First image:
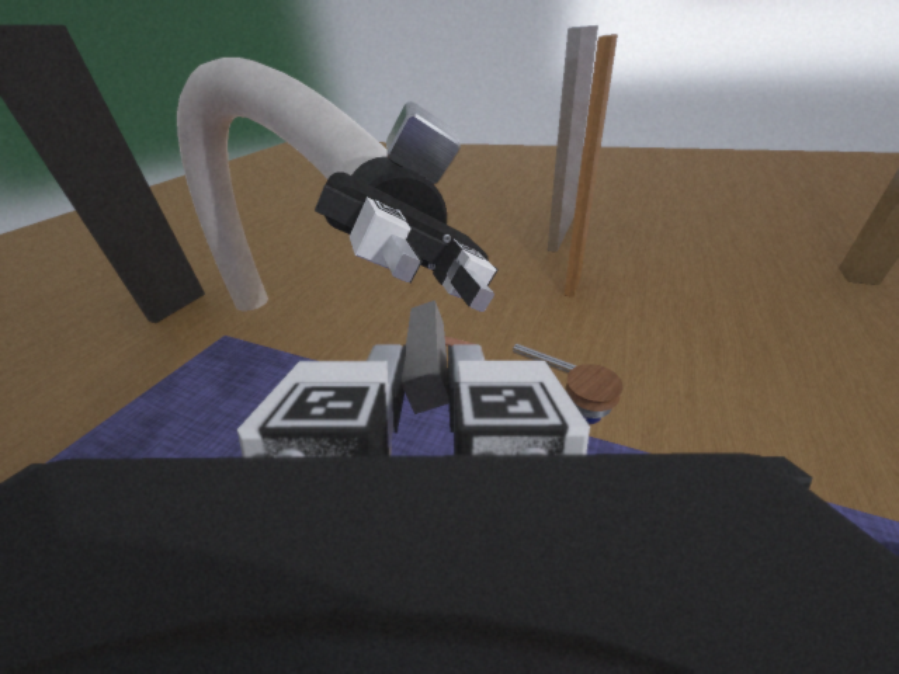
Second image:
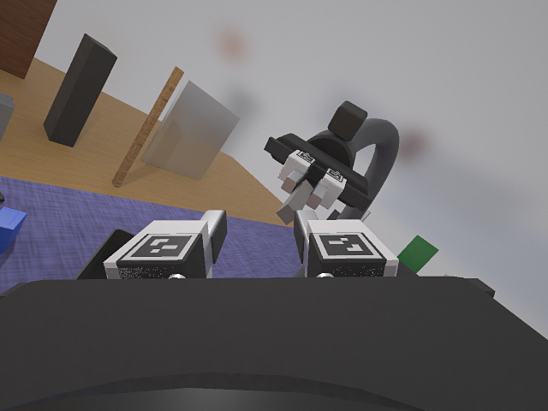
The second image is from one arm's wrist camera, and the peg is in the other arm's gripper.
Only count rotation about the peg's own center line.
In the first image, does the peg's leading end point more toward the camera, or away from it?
away
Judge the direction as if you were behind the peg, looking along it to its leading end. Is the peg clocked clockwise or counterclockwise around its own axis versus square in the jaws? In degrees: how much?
19° counterclockwise
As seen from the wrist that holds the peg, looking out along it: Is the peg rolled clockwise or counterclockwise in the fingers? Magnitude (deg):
19° counterclockwise
